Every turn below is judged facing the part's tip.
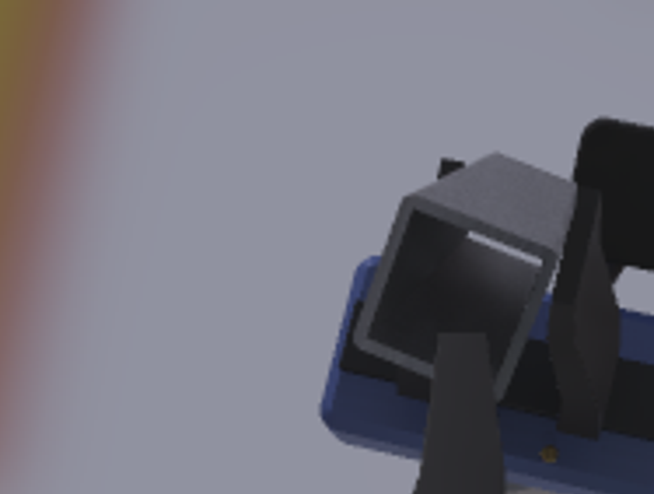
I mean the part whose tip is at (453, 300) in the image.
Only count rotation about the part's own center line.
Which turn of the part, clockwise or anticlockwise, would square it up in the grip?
Anticlockwise
